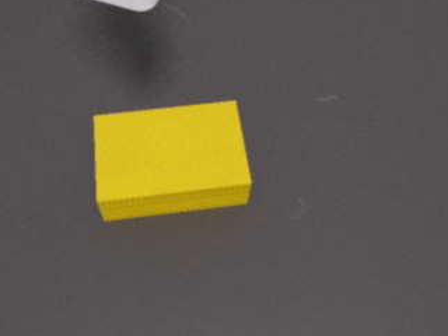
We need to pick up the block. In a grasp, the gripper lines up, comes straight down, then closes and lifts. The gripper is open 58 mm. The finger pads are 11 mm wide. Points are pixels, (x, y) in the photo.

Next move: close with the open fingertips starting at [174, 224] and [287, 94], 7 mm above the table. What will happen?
It slips out as the fingers close.
